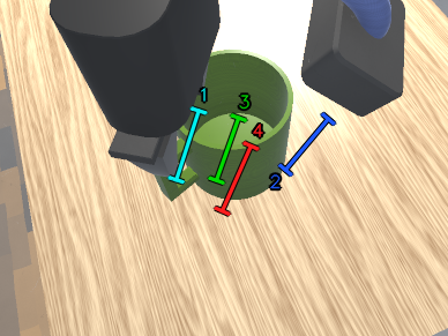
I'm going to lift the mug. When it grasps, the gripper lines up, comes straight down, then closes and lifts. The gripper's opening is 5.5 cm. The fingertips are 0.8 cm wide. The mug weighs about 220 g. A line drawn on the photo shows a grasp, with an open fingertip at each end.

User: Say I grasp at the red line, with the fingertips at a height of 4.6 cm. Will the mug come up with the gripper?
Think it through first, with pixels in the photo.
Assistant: Open fingertips: (222, 211) and (250, 146)
Way in: clear.
The fingers overlap it by 3.5 cm from their tips.
Width at the pads: 0.9 cm
Once gripped, the pads press on it head-on.
Weight: about 220 g
Center of mass: (228, 137), 3.8 cm horizontally from the middle of where it's gripped
The pads can hold that.
Answer: Yes.
